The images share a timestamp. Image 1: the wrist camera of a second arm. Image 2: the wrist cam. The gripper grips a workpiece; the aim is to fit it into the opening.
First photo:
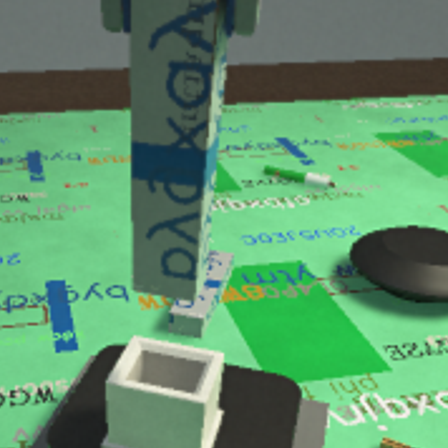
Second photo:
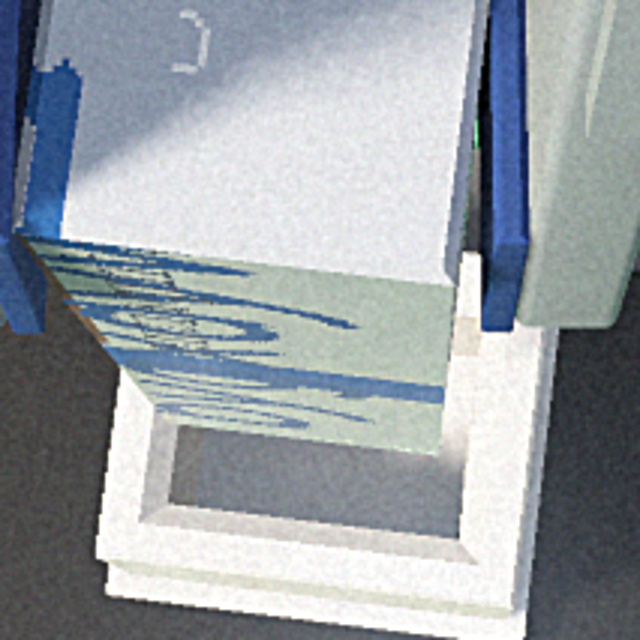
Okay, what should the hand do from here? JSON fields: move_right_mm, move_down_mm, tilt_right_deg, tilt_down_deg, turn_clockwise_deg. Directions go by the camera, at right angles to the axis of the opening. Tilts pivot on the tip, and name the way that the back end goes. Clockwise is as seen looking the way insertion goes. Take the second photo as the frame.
{"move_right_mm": -0.2, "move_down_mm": 1.1, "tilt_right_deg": 0, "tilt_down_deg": 0, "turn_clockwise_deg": 0}

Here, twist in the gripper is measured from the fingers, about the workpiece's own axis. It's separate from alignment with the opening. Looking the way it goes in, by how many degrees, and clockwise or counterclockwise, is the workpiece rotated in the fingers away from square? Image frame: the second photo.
It's rotated 7° clockwise away from square.

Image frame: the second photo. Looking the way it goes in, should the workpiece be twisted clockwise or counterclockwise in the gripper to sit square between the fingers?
It should be twisted counterclockwise in the gripper.
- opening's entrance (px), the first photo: (166, 366)
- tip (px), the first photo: (169, 286)
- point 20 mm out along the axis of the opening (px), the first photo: (169, 316)
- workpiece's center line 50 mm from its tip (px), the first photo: (177, 100)
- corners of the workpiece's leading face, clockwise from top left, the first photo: (147, 272), (203, 281), (193, 302), (134, 291)
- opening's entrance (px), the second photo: (326, 408)
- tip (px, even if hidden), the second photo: (315, 344)
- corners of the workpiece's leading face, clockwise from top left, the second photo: (200, 243), (452, 273), (431, 447), (176, 416)
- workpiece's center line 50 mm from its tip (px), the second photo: (282, 220)
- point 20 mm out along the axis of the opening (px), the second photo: (318, 378)
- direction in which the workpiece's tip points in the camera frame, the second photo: [0.02, 0.18, 0.98]
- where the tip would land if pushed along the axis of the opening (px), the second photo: (328, 394)
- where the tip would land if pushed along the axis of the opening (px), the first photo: (166, 368)

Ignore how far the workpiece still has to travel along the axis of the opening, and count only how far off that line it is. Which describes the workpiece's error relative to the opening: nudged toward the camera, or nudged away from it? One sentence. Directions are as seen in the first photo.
It's nudged toward the camera.
